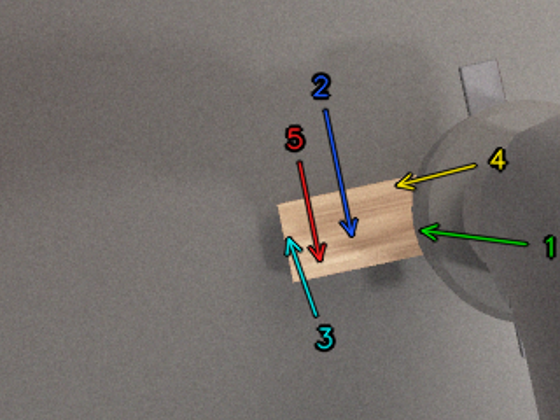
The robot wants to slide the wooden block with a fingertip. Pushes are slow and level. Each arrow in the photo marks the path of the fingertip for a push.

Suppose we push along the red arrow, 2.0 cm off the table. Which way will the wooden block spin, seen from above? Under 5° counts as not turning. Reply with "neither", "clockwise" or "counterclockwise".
counterclockwise

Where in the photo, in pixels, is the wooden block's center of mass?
(365, 225)

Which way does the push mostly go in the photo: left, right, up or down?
down

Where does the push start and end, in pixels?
From (299, 162) to (319, 259)
